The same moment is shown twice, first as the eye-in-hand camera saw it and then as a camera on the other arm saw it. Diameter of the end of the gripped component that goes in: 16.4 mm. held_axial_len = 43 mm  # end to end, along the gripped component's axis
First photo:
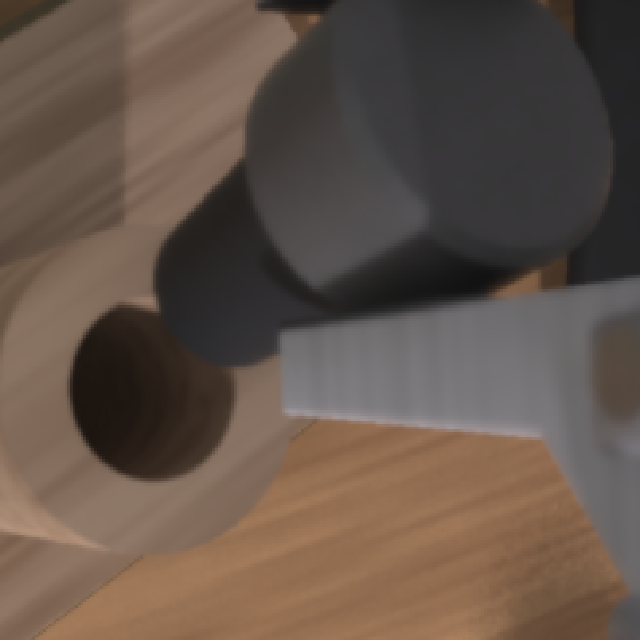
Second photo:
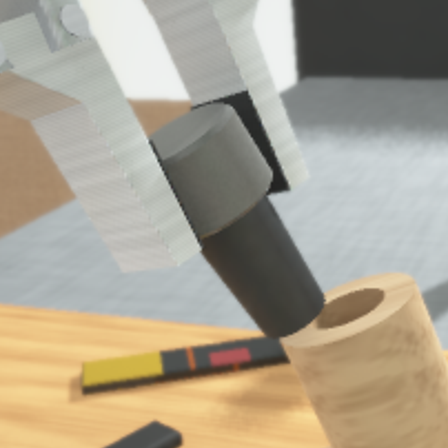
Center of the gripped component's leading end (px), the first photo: (226, 289)
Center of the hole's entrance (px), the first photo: (154, 389)
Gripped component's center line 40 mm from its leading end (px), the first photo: (466, 113)
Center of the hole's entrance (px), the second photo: (346, 308)
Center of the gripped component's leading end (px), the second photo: (293, 314)
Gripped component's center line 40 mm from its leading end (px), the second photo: (183, 148)
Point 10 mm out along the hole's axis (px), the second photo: (328, 265)
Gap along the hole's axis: 3.9 mm
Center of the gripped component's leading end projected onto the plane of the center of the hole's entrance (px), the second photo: (301, 330)
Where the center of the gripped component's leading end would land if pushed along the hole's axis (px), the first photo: (207, 294)
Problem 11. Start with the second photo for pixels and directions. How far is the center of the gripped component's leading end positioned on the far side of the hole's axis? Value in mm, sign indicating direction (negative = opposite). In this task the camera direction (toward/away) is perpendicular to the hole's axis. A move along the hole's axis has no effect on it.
-1.3
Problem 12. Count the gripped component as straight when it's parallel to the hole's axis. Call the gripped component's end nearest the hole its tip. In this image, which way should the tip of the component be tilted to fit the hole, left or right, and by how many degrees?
Left, 8 degrees
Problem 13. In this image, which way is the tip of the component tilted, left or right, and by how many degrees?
Right, 8 degrees
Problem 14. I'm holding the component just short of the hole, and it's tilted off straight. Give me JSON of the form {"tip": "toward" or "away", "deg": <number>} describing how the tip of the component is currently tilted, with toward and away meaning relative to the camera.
{"tip": "away", "deg": 9}
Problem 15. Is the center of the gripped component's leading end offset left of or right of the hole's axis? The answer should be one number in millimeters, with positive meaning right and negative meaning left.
-10.5
